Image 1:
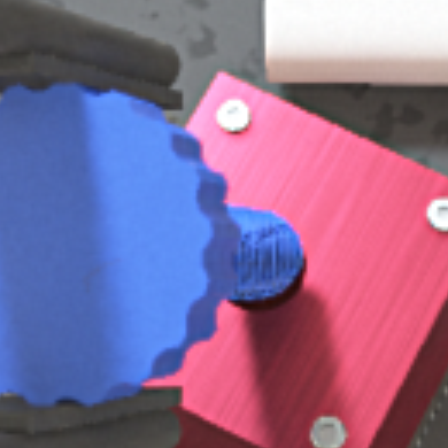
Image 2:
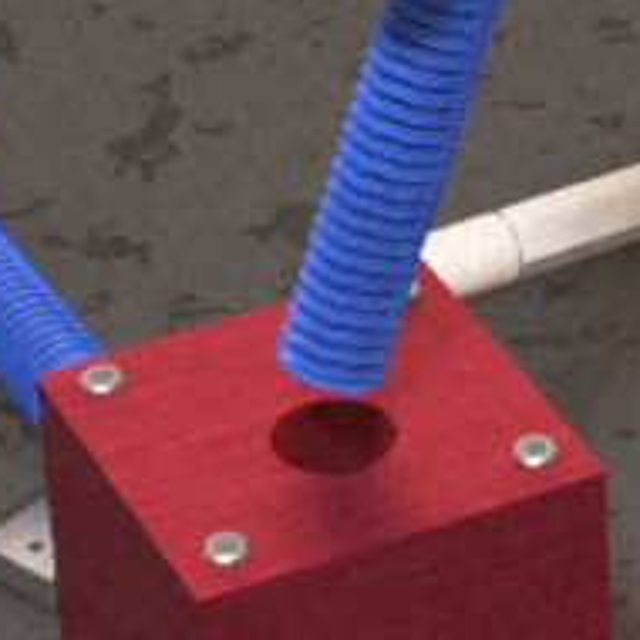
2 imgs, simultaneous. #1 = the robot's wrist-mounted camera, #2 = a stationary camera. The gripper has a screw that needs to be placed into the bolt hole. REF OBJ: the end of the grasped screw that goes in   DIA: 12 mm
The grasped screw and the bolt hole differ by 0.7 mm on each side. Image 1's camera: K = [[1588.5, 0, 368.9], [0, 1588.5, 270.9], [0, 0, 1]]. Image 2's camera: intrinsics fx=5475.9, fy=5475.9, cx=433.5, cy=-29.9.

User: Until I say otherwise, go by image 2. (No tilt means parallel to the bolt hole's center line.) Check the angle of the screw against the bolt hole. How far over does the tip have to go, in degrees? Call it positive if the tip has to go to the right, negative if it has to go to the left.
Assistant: +19.1°
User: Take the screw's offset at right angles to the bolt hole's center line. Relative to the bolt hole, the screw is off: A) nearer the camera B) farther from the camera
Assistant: B
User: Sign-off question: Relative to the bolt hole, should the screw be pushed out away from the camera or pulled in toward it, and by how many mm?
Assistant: In toward the camera, 1 mm
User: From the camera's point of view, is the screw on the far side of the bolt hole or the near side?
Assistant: The far side
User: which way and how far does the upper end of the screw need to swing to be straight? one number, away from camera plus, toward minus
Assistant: -8.3°
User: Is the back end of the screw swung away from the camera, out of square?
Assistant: Yes
